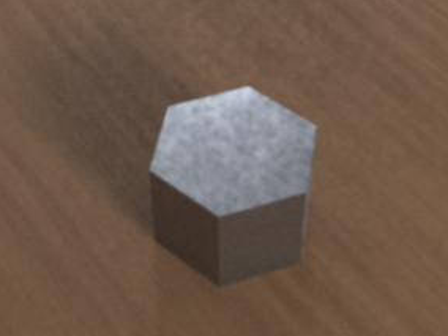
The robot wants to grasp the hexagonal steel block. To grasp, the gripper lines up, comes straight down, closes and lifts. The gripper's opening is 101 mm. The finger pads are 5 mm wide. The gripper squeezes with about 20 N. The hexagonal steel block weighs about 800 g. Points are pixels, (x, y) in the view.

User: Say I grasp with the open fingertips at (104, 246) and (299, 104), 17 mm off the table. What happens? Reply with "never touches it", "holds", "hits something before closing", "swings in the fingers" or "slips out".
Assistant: holds
